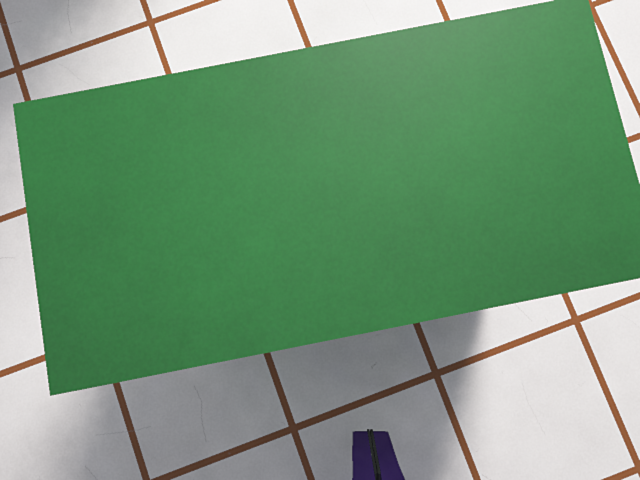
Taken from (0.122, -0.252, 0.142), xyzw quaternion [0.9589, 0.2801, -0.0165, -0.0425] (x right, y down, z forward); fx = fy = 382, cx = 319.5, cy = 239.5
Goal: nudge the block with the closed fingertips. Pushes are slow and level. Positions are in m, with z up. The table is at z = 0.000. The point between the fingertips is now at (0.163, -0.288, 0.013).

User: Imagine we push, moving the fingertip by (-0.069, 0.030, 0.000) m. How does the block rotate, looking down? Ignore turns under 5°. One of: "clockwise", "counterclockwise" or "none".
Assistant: clockwise

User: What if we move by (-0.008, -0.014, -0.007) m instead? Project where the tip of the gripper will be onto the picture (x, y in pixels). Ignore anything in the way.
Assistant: (324, 454)
